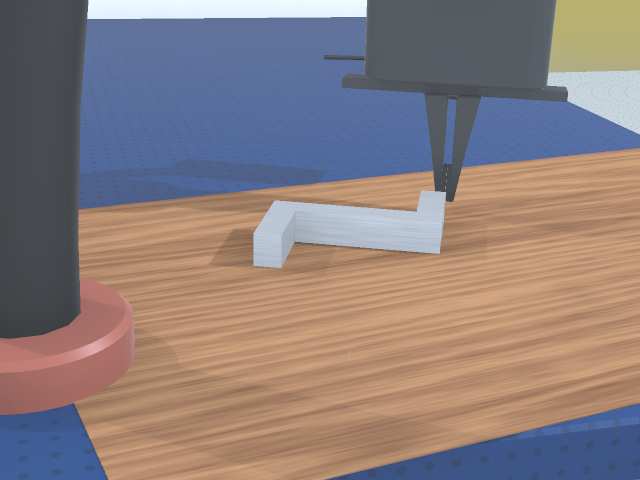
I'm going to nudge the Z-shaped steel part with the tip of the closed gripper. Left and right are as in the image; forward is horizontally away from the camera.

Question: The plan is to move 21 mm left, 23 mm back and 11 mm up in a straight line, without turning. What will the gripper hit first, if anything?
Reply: The Z-shaped steel part
